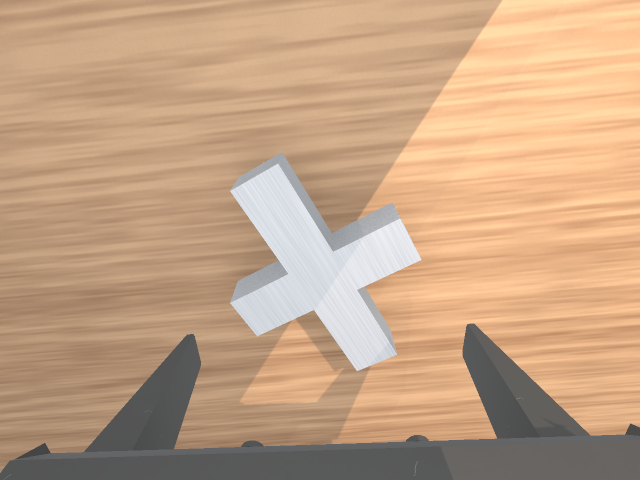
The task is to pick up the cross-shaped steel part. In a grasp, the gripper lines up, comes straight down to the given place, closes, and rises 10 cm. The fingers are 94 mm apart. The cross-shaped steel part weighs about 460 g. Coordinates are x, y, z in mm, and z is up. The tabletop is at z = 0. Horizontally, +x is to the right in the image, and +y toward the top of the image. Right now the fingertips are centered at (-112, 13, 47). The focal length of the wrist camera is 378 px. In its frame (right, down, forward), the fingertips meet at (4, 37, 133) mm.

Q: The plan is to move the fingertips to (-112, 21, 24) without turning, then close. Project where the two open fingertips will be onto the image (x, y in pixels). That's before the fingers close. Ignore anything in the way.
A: (210, 292) and (446, 283)

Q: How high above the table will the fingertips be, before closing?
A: 24 mm

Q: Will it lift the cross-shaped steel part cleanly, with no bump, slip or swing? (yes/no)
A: no
